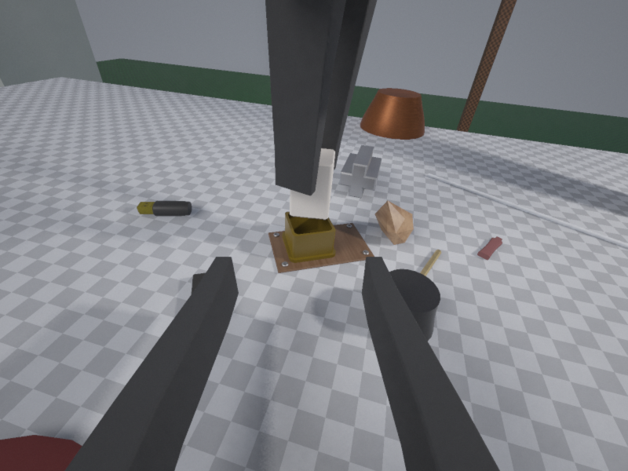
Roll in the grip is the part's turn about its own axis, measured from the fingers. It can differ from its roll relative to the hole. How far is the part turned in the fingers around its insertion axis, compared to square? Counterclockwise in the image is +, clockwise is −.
16.8°

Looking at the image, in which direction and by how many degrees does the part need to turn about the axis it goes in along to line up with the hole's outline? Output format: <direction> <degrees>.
counterclockwise 21.0

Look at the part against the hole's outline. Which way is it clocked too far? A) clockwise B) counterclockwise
A
